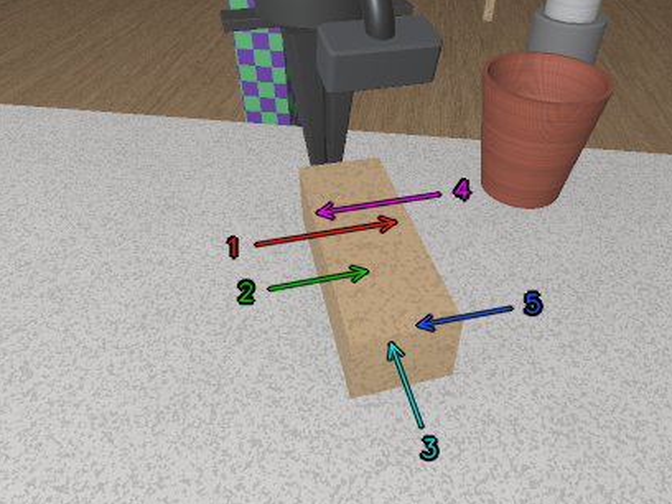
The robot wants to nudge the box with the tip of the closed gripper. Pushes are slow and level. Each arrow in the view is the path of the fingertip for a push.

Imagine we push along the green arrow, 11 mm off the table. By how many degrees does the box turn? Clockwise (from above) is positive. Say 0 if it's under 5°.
0
